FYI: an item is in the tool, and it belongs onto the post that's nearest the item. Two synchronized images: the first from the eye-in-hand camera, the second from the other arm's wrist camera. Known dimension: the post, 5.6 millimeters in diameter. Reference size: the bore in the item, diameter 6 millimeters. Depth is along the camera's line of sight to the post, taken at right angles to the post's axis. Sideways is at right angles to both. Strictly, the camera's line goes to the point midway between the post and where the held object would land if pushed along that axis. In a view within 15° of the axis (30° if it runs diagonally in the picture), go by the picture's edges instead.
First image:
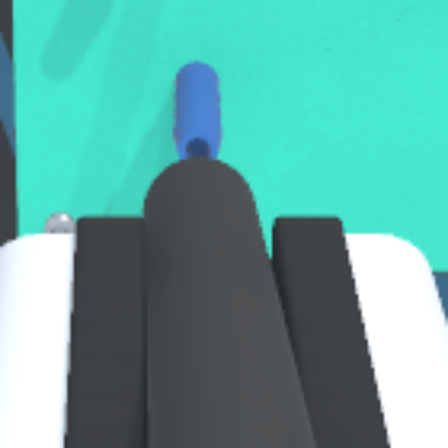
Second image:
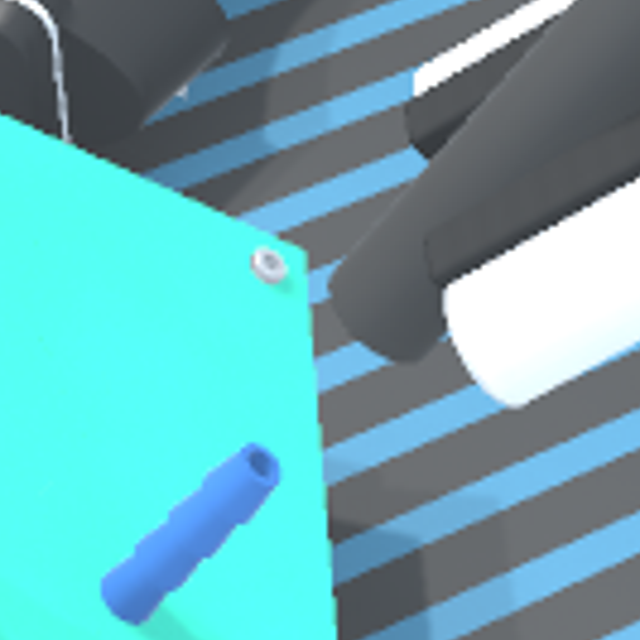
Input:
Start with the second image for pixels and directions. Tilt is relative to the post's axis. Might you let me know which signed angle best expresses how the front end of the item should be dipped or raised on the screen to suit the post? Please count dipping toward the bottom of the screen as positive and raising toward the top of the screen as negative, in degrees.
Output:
-3°
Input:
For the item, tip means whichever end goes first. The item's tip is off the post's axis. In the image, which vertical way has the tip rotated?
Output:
Down
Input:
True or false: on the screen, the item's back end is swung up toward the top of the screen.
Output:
True
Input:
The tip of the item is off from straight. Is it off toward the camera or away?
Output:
toward
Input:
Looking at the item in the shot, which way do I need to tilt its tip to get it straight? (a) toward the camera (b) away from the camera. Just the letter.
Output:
b
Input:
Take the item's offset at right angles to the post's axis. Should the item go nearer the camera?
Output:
No
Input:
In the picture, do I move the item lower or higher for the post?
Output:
Move it lower in the picture.
